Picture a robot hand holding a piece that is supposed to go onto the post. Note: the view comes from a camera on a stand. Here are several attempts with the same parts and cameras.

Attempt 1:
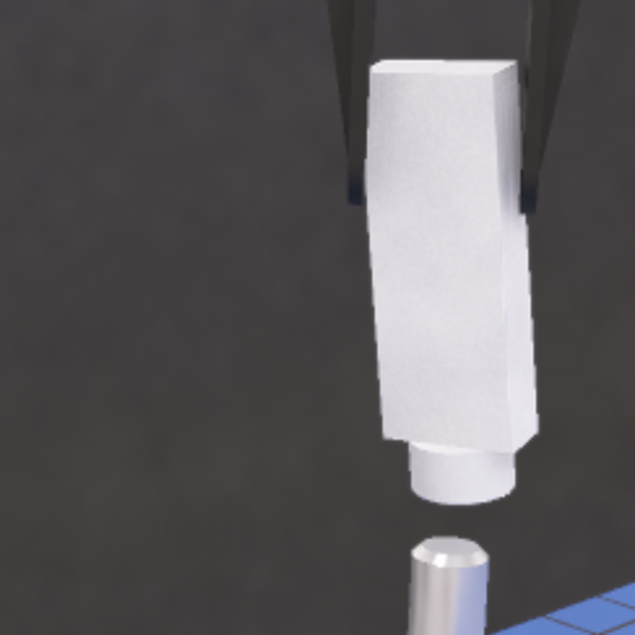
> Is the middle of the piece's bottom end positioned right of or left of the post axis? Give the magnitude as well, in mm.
Right, 1.8 mm
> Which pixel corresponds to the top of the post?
(450, 546)
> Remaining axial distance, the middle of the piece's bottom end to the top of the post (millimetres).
13.1 mm

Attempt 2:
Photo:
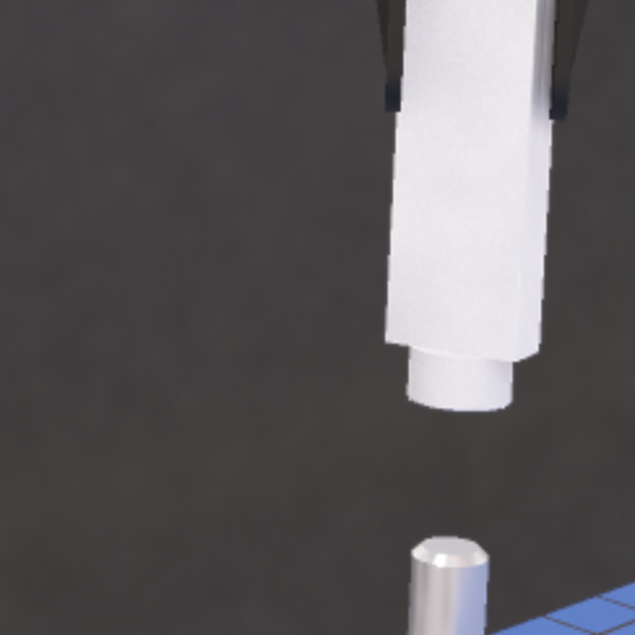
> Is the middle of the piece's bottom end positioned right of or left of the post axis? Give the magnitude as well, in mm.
0.0 mm
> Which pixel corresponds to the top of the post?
(450, 546)
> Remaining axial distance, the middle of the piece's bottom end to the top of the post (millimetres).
29.3 mm

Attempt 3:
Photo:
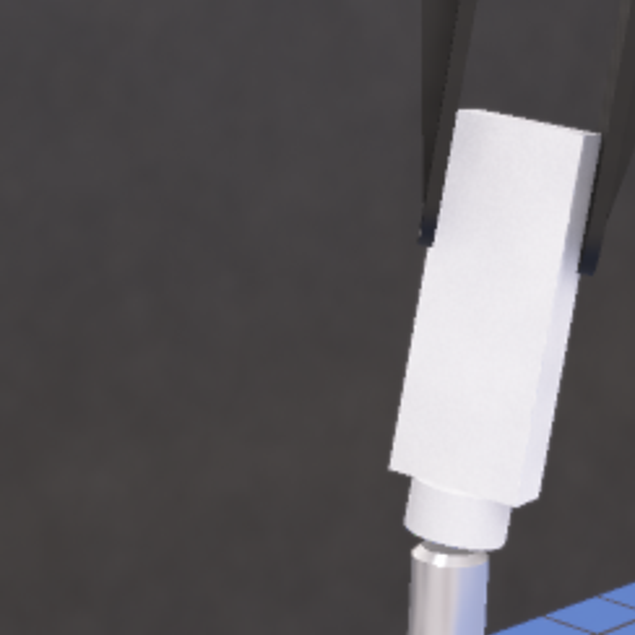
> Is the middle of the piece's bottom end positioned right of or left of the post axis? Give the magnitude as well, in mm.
Right, 0.6 mm
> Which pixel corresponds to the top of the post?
(450, 546)
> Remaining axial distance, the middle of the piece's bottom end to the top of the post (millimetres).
1.8 mm
